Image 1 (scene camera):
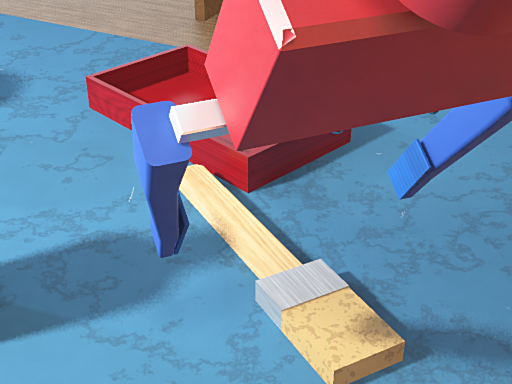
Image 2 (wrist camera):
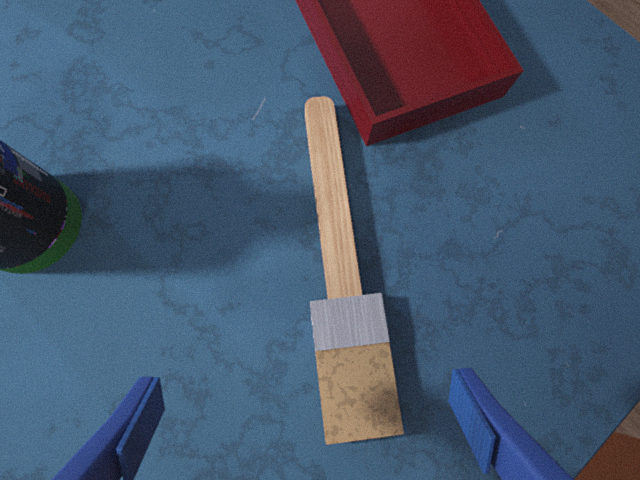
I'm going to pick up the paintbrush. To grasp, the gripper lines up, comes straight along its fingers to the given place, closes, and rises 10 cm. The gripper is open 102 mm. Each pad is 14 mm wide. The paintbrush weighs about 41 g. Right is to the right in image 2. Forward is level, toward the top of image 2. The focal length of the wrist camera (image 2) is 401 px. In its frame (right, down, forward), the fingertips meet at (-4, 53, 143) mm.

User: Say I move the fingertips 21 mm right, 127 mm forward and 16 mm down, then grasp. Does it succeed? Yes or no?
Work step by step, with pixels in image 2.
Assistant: Open fingertips: (247, 104) and (458, 103)
Their height above the table: 62 mm
Way in: clear.
Between the pads: nothing. They close 57 mm short of it.
Answer: No
